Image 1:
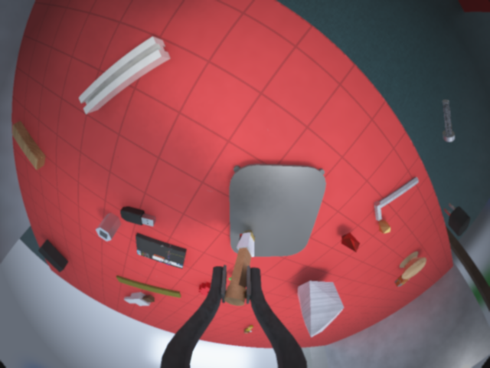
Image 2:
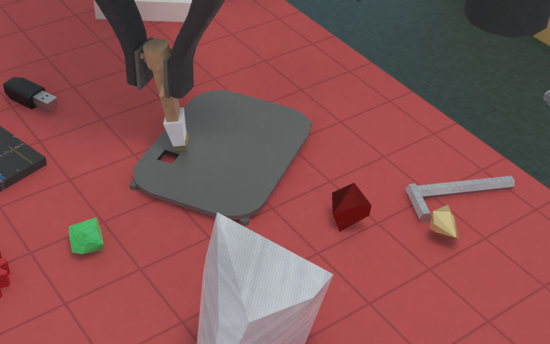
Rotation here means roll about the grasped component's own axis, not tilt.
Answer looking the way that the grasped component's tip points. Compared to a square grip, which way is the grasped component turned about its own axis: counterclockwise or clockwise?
counterclockwise

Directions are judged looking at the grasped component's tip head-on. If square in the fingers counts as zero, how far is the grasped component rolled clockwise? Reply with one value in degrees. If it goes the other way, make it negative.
23

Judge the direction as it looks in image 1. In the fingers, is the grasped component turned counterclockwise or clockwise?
counterclockwise

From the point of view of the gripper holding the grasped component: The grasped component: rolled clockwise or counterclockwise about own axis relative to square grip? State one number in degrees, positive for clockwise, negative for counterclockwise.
-23
